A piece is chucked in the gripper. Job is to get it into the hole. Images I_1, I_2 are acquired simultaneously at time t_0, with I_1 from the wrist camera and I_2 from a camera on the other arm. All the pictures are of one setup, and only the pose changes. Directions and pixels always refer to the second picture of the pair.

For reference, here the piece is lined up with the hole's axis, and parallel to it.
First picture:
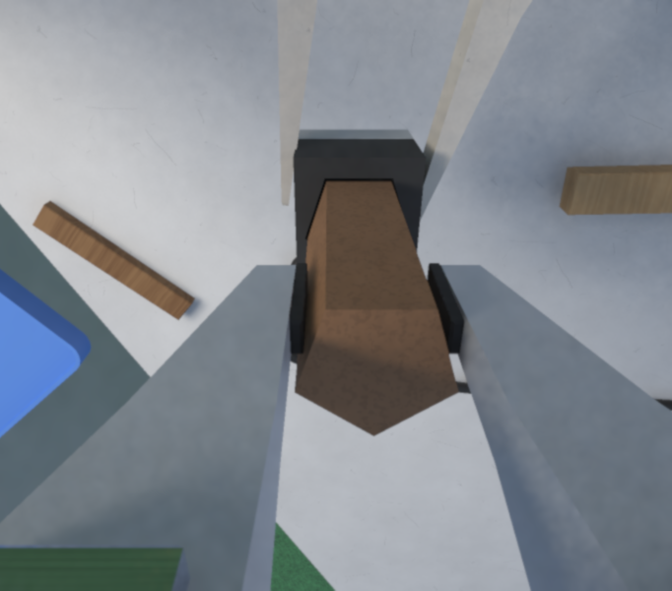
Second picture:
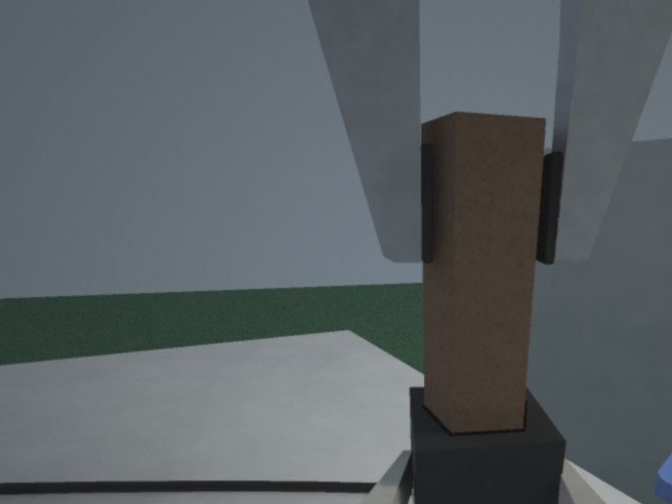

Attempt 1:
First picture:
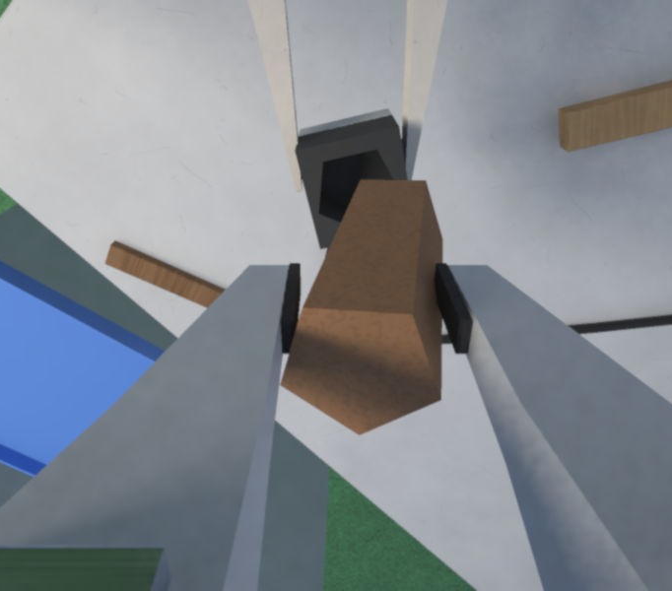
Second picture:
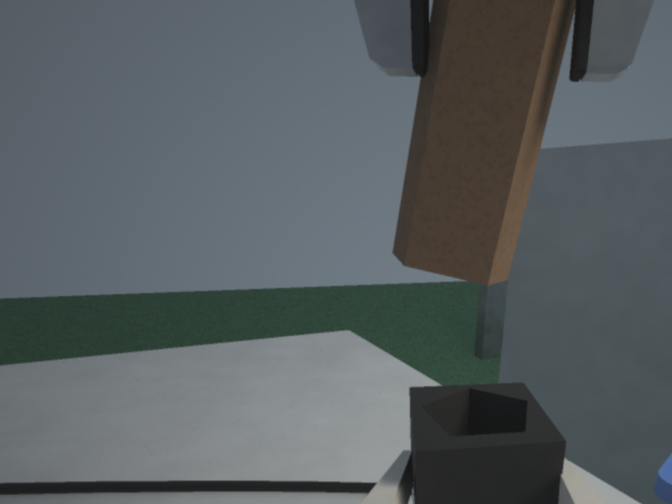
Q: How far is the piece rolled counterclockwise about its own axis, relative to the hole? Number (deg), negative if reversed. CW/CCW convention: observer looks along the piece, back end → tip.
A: -10.2

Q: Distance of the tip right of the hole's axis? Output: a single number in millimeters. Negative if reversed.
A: -7

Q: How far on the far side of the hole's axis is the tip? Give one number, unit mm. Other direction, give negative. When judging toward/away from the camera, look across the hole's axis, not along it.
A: -2

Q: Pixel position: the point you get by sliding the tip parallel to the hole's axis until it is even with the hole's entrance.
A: [448, 414]

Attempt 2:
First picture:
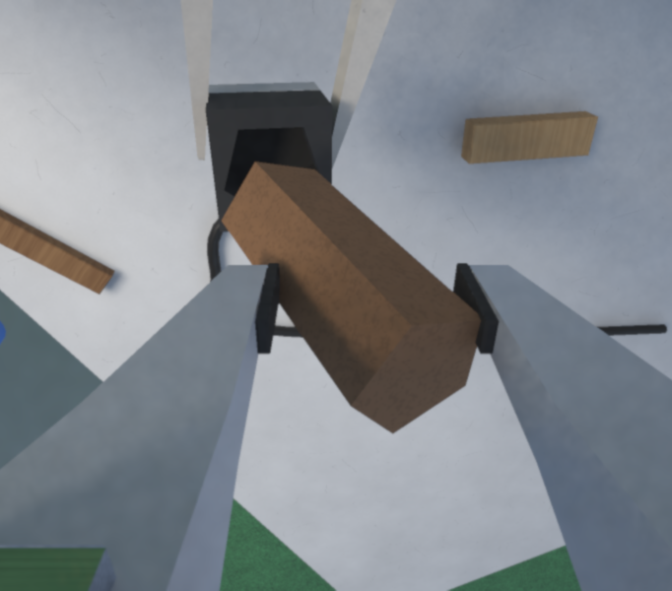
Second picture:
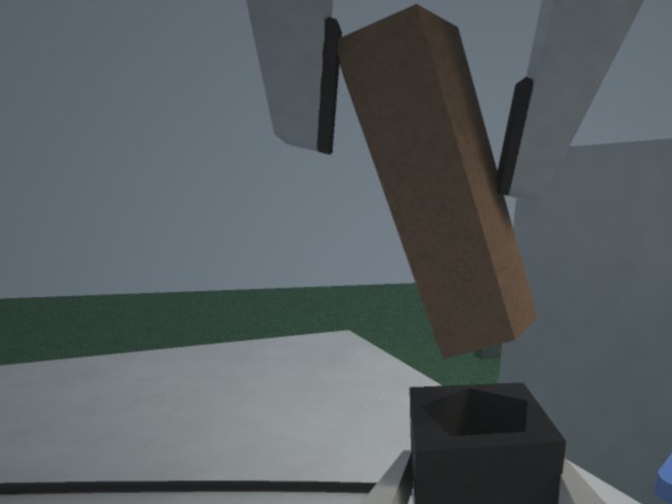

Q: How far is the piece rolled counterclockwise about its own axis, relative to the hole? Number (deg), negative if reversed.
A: -17.0

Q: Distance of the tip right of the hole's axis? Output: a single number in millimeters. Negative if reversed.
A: 1

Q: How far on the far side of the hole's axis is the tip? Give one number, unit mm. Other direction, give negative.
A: 3

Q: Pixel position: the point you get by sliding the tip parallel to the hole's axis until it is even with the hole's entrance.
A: [481, 405]

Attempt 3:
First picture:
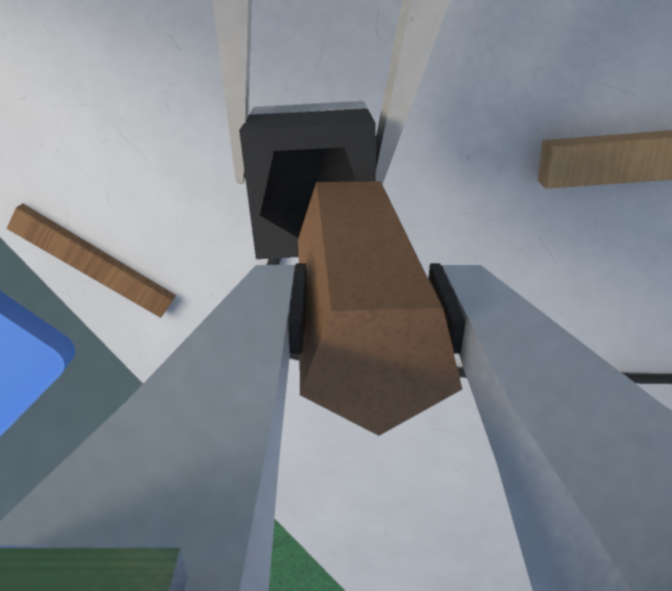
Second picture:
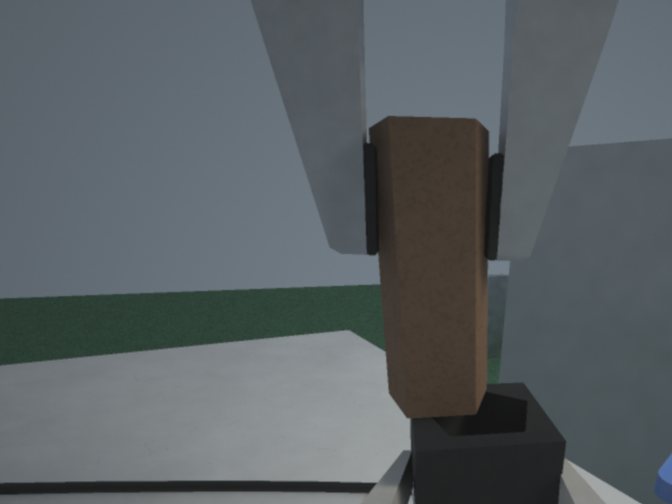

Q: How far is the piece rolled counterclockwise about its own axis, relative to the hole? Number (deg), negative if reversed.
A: -2.7

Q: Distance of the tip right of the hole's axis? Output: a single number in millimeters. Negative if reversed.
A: -10

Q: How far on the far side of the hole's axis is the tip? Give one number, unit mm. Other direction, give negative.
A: 6

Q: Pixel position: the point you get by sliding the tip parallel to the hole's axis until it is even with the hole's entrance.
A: [439, 399]

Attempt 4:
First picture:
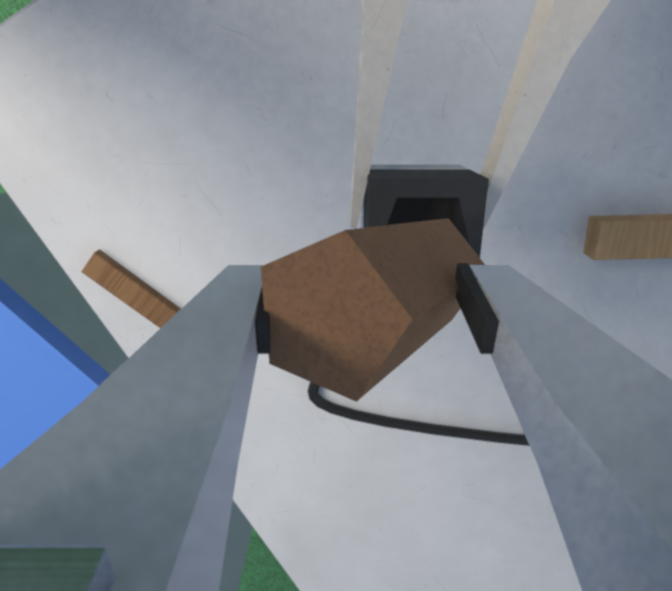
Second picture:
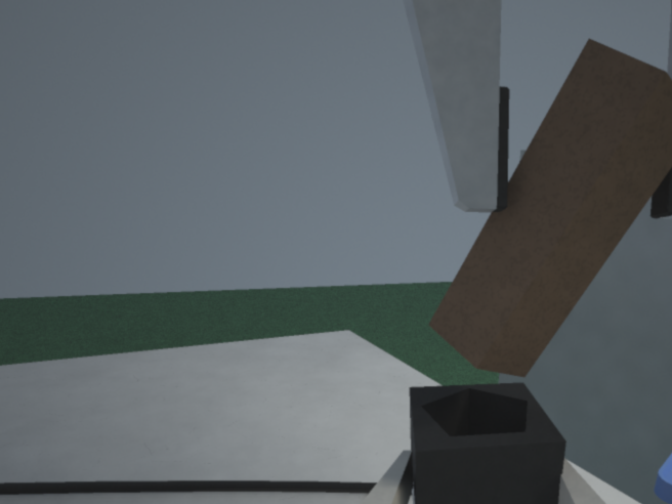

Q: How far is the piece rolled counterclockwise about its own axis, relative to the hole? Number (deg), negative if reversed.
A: 25.1

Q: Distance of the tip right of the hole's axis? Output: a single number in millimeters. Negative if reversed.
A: -1

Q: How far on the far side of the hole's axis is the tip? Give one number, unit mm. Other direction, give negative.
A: 4

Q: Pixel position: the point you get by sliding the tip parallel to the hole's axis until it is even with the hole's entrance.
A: [476, 403]

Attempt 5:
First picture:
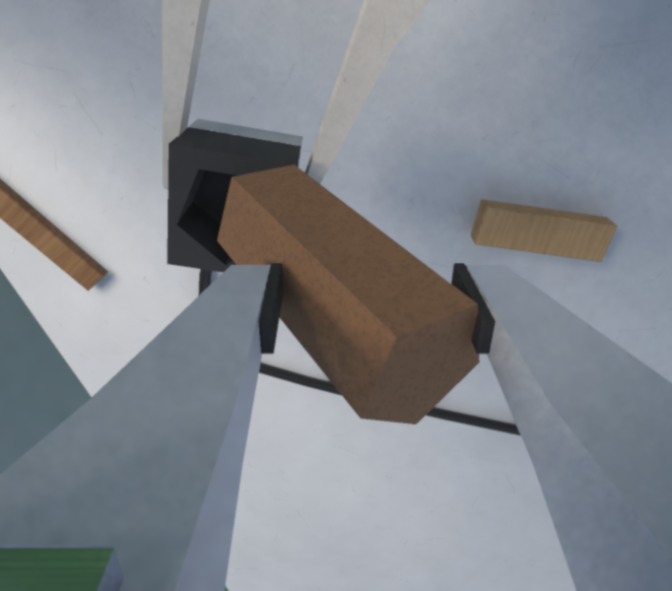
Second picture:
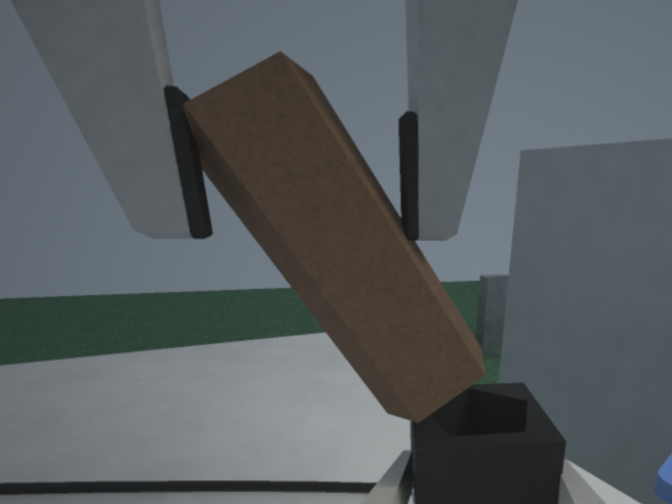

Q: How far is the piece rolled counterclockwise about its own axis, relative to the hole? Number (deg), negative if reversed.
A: 9.5

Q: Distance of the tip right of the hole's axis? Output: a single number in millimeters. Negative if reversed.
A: -9

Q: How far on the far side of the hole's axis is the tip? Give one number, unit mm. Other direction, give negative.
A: -8

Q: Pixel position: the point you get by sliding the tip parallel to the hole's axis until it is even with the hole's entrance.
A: [439, 426]
